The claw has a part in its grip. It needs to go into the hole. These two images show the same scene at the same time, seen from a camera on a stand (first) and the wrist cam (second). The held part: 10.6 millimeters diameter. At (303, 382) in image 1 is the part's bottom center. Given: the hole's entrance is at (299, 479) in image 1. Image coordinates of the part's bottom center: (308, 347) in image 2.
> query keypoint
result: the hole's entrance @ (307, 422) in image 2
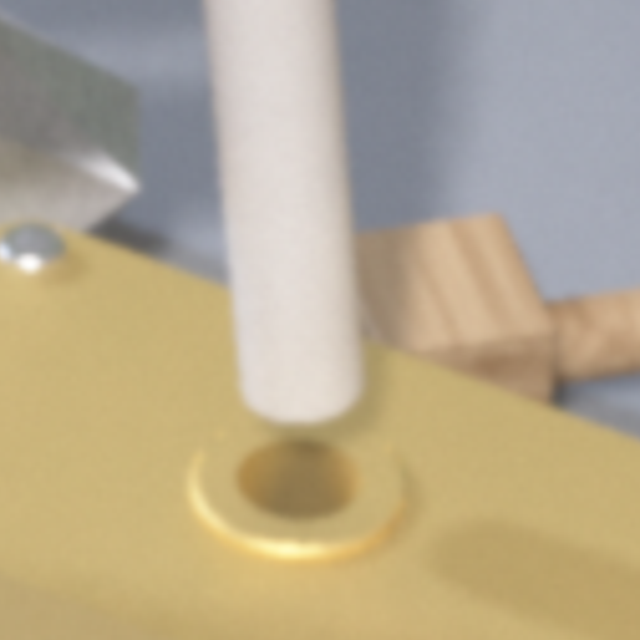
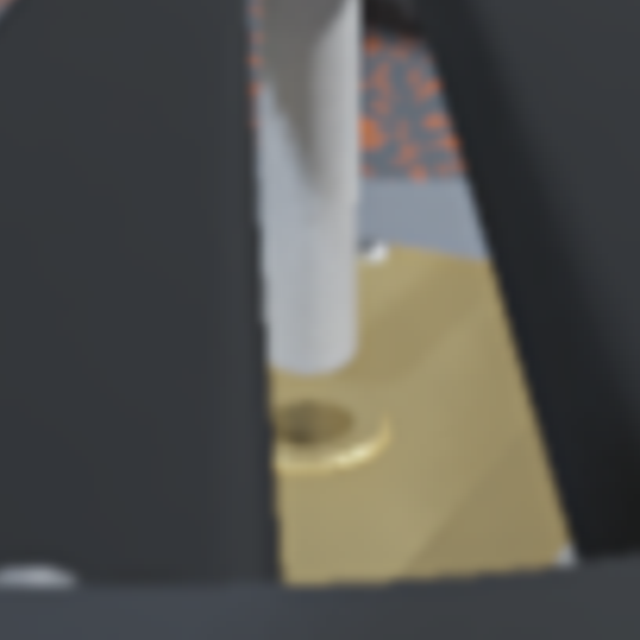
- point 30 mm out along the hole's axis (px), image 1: (314, 204)
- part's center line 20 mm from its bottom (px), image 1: (286, 198)
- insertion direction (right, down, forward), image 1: [0.00, 0.70, 0.71]
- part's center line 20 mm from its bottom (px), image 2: (308, 206)
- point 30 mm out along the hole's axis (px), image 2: (305, 204)
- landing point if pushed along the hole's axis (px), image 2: (308, 423)
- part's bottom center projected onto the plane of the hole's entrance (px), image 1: (297, 480)
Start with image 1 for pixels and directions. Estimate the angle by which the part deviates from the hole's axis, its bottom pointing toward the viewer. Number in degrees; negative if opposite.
-0.8
